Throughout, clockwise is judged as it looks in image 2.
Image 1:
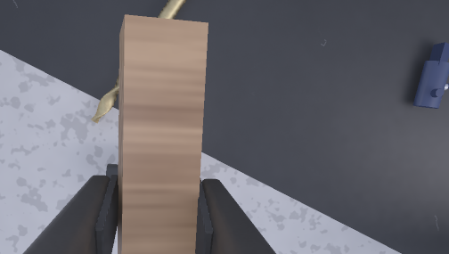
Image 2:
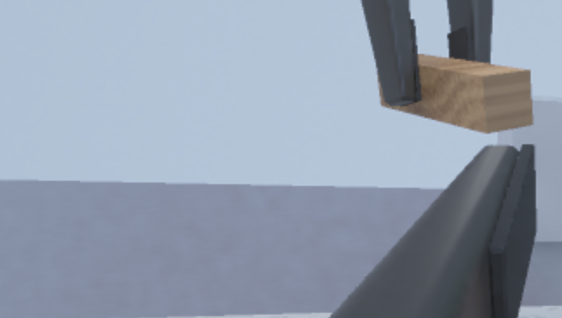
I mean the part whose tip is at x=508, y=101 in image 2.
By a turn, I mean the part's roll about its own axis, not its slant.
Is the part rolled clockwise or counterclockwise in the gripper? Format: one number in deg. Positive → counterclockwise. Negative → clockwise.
9.2
